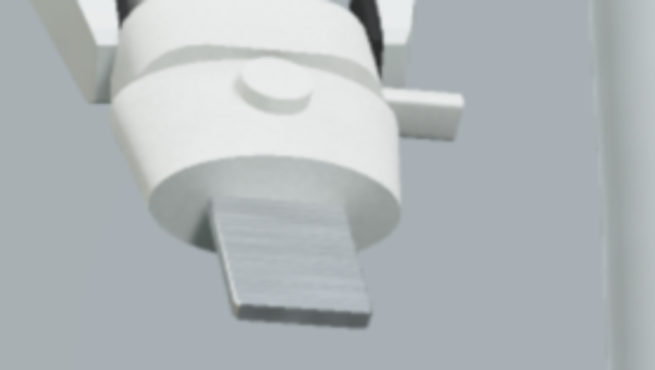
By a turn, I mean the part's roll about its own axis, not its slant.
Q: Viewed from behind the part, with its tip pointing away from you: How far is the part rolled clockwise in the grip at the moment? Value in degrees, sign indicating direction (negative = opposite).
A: -7.4
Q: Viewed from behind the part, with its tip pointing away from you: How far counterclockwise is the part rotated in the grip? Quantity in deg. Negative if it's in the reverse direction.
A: 7.4
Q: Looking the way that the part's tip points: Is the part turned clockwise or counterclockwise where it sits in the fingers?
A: Counterclockwise
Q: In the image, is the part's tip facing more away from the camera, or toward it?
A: Toward
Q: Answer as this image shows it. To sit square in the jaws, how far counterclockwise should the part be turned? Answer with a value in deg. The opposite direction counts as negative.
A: 7.4
